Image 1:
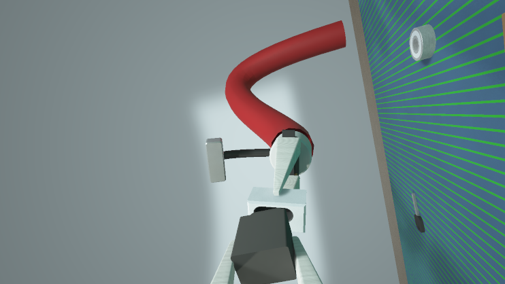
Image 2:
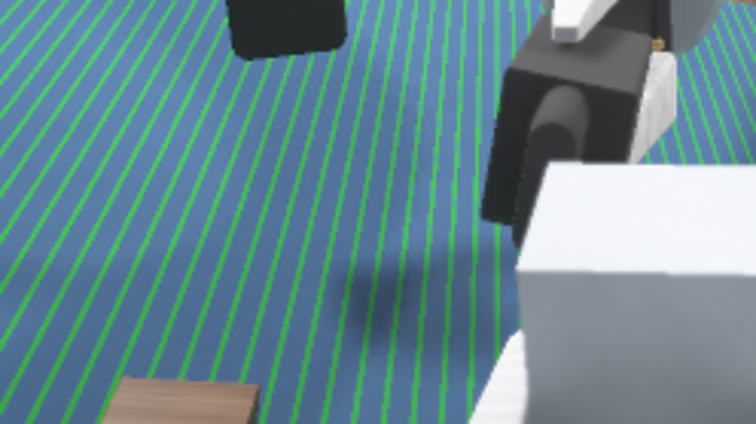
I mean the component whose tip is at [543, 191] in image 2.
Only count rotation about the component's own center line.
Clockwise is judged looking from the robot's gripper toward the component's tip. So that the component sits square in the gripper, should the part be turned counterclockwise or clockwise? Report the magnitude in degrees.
clockwise, 12°
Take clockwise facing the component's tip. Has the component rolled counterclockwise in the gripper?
no
